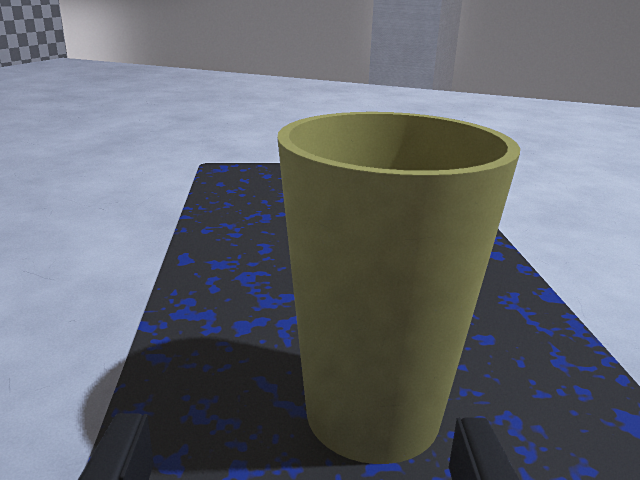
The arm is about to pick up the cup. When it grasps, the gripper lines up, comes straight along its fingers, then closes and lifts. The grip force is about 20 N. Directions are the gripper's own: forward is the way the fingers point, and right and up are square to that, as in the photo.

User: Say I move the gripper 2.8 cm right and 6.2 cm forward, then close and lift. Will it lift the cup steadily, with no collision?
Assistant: Yes.

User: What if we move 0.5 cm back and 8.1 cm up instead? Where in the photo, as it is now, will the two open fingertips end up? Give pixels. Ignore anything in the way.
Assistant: [96, 87] and [518, 98]

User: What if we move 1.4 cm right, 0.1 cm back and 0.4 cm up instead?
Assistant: [209, 428] and [515, 431]

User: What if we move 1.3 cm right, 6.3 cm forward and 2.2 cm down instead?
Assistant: [238, 354] and [439, 357]

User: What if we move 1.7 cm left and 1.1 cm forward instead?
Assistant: [93, 405] and [375, 409]

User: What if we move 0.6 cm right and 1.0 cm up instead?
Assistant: [173, 406] and [483, 410]

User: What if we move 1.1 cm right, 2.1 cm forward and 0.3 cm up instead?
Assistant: [212, 373] and [477, 376]

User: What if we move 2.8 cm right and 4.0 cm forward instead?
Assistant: [278, 341] and [514, 345]

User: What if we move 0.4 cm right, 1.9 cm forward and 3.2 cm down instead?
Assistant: [192, 476] and [437, 479]
